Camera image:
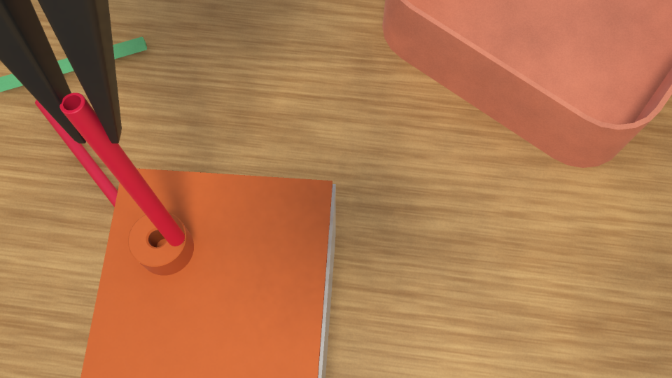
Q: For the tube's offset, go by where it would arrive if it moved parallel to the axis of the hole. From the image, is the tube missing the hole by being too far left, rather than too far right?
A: No

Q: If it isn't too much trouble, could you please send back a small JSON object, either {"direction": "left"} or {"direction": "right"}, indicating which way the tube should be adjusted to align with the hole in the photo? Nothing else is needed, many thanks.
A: {"direction": "left"}

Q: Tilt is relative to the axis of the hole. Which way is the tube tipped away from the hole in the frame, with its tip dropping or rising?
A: dropping

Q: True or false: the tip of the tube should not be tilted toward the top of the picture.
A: False

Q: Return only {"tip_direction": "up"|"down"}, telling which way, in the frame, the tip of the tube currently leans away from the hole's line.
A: {"tip_direction": "down"}

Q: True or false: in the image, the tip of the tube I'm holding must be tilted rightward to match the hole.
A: False

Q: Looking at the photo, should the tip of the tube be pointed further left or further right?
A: It should be pointed further left.
